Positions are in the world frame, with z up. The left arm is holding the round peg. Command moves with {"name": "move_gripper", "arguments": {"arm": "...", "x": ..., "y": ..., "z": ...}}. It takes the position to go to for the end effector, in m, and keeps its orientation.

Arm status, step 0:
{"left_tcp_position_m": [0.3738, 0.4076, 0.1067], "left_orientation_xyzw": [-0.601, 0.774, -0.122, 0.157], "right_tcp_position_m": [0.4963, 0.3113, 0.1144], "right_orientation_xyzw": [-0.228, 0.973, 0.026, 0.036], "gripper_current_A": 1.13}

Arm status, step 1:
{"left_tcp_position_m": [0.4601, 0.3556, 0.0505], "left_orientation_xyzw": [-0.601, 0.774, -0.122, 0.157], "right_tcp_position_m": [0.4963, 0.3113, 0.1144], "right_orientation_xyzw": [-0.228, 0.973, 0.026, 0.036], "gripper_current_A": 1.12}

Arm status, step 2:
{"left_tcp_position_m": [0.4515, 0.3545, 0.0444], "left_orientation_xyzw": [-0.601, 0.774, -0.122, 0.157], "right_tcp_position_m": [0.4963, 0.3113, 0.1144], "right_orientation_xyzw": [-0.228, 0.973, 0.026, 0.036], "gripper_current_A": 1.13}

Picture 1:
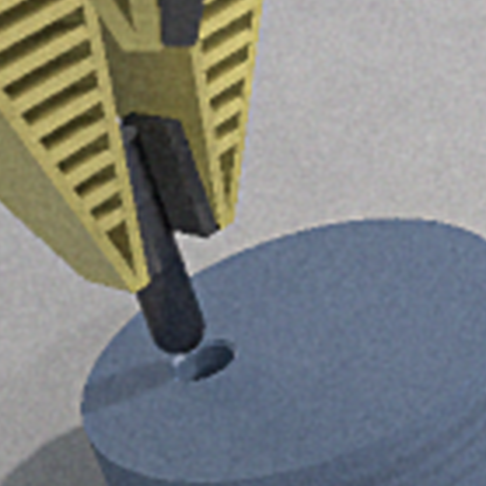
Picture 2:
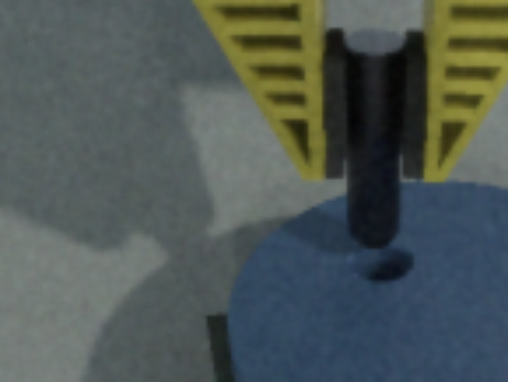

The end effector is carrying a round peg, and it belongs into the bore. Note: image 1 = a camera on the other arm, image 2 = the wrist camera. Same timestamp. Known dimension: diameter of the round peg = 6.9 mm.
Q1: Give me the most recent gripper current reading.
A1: 1.13 A
